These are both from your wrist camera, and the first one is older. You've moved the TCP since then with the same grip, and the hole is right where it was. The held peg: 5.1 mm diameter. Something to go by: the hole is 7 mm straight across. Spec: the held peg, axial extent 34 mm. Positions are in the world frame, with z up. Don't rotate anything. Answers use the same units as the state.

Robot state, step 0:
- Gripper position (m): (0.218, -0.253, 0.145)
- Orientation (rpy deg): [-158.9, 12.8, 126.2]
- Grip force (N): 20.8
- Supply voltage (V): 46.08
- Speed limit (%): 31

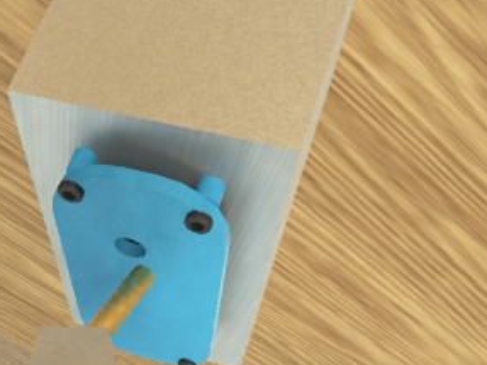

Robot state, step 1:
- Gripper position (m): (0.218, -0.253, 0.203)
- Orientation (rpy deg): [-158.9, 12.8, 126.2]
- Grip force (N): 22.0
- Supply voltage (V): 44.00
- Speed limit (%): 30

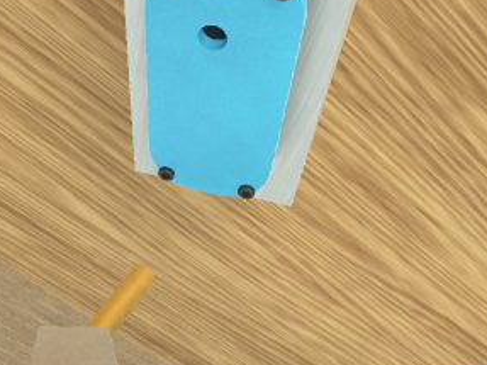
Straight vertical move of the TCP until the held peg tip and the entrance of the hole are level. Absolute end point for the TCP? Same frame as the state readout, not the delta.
(0.218, -0.253, 0.139)
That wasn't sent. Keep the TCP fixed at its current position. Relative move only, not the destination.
(0.000, 0.000, 0.000)
